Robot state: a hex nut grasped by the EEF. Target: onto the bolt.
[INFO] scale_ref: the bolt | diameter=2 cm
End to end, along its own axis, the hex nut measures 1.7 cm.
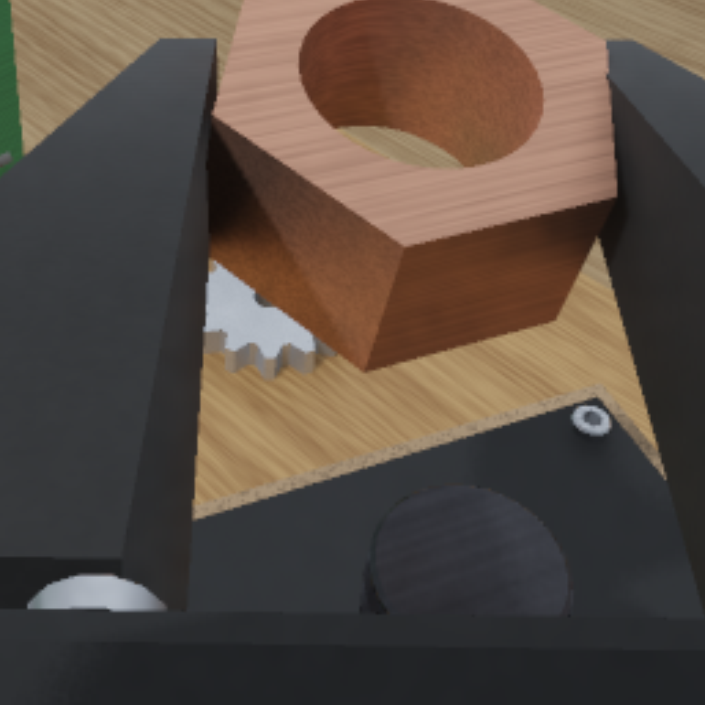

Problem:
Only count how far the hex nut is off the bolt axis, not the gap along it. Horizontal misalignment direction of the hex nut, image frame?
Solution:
left

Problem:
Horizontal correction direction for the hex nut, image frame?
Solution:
right

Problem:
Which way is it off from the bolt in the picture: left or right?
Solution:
Left

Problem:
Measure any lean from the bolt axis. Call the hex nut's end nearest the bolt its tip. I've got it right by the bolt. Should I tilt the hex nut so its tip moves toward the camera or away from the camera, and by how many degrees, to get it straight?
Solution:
Tip toward the camera, 10°

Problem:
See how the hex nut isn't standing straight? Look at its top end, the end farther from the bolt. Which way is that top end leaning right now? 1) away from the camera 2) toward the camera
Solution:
2

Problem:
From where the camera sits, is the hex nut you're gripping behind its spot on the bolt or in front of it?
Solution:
Behind

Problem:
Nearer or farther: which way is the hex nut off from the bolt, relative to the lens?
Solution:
Farther

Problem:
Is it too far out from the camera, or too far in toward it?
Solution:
Too far out from the camera, 14.0 mm.

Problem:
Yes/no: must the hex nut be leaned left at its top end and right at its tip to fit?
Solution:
yes
